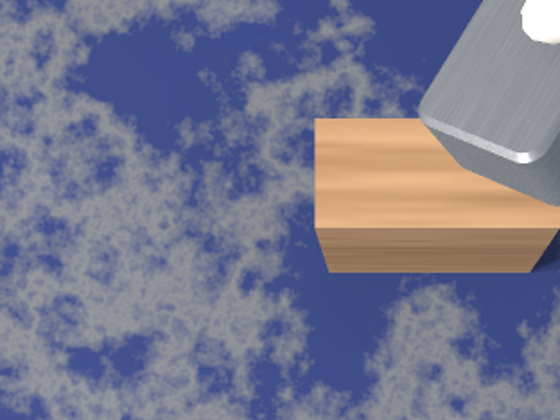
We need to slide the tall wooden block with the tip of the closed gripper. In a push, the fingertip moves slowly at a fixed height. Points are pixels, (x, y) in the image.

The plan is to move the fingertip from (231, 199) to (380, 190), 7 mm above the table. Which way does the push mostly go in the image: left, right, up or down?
right

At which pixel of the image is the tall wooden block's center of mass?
(432, 203)

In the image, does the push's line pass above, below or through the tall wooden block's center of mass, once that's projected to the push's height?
Above it

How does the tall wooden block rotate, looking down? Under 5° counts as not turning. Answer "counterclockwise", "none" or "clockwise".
clockwise
